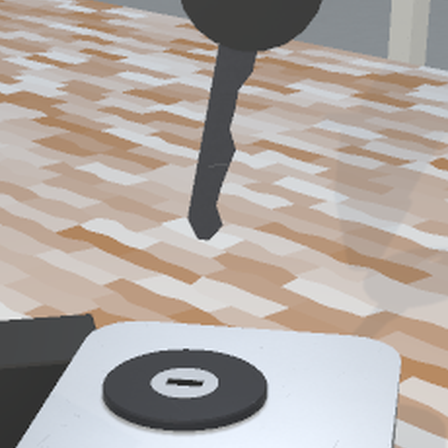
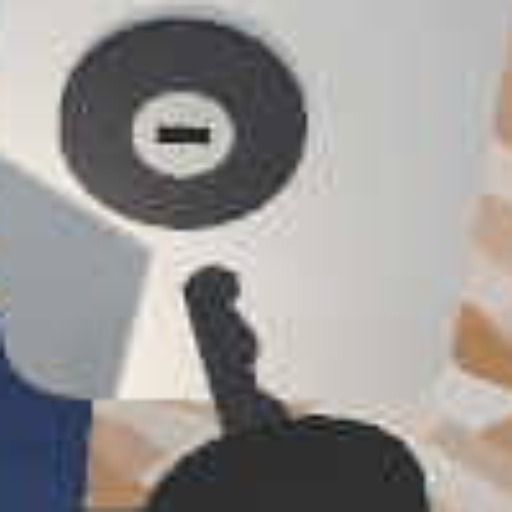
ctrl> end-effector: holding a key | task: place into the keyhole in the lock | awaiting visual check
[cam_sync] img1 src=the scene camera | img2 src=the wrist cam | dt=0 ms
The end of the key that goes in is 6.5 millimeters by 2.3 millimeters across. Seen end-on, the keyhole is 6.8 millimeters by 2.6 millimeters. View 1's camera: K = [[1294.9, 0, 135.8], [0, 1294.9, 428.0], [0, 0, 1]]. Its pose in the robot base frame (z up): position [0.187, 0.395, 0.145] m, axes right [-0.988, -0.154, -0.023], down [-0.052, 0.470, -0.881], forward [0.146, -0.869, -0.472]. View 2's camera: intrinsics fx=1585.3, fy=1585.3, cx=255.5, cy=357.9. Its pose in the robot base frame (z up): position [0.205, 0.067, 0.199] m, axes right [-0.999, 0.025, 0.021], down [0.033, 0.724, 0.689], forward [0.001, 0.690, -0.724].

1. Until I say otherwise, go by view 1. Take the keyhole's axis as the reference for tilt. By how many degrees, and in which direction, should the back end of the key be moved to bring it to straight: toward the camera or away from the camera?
11°, toward the camera
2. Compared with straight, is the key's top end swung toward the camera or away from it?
The top end is swung away from the camera.
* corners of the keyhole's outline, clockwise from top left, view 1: [168, 378], [204, 381], [201, 387], [165, 384]
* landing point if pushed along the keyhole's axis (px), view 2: [208, 127]
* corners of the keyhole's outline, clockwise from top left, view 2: [155, 125], [210, 126], [210, 144], [154, 143]
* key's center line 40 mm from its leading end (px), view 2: [276, 486]
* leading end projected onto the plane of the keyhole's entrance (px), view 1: [202, 381]
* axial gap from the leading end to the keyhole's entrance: 28 mm
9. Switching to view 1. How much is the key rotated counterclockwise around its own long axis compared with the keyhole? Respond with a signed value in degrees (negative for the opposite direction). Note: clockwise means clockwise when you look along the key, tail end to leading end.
12
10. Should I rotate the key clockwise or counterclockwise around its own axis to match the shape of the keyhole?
clockwise
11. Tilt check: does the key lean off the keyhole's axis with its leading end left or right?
left
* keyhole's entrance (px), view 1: [184, 382]
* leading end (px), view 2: [208, 275]
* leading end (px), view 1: [202, 238]
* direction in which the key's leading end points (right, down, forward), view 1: [-0.17, 0.94, 0.30]
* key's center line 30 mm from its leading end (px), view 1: [235, 63]
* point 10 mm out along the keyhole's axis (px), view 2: [181, 184]
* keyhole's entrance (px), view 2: [182, 135]
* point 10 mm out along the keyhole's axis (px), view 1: [184, 333]
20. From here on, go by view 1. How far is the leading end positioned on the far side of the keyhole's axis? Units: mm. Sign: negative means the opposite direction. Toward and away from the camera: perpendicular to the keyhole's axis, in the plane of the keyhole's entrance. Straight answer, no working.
1
